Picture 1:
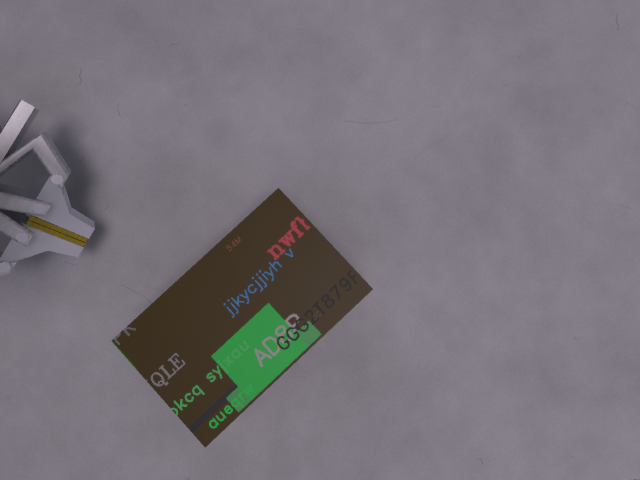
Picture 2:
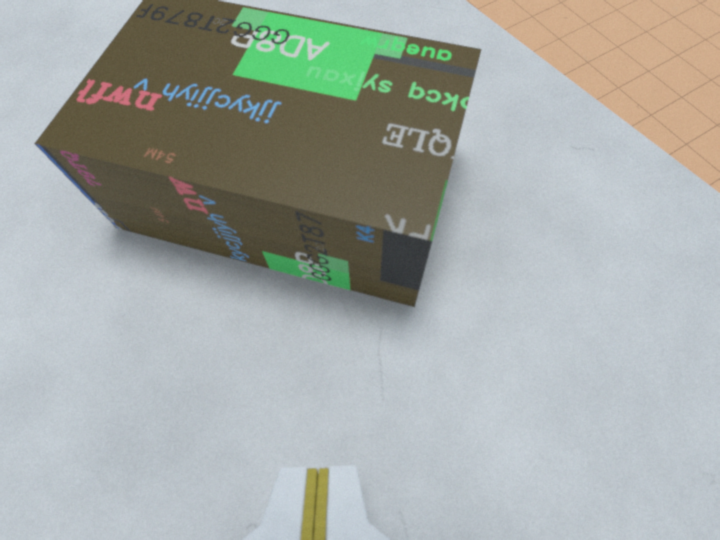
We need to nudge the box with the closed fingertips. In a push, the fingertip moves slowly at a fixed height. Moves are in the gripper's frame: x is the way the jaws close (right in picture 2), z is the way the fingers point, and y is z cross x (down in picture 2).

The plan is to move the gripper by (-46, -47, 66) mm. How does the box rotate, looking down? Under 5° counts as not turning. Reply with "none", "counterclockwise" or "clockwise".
clockwise
